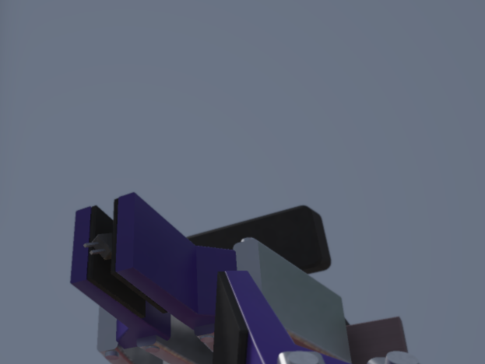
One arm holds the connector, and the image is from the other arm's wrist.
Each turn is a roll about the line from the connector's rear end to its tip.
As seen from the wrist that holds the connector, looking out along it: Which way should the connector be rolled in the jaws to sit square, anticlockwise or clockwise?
Anticlockwise
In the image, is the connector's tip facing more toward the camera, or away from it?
Toward
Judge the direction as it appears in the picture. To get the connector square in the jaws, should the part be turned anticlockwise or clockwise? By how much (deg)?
Clockwise, 31 deg
